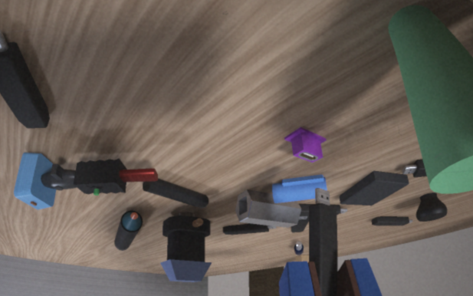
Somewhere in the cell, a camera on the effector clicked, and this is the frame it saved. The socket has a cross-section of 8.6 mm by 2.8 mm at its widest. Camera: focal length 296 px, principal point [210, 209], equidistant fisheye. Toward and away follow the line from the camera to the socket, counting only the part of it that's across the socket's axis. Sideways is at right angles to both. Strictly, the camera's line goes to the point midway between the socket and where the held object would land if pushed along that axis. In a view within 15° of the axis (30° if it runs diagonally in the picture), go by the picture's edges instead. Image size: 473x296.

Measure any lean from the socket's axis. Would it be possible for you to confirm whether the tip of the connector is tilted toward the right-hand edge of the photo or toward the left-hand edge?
It is tilted toward the right-hand edge.
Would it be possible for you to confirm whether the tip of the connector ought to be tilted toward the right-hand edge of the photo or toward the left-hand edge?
It ought to be tilted toward the left-hand edge.
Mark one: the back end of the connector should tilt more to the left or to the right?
right
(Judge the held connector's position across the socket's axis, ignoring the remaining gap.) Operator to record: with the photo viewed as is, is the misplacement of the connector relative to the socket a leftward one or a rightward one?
Rightward
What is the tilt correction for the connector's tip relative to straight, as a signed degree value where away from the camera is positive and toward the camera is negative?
+2°
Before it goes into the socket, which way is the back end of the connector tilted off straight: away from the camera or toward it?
The back end is tilted 2° away from the camera.
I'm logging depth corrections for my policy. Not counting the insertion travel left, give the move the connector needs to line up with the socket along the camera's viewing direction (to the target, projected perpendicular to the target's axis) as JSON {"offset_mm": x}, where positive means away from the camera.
{"offset_mm": -4}
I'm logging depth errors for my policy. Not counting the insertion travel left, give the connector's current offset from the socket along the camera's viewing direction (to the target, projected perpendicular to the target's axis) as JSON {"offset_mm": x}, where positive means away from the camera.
{"offset_mm": 4}
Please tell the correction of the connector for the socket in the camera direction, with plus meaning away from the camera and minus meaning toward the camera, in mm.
-4 mm
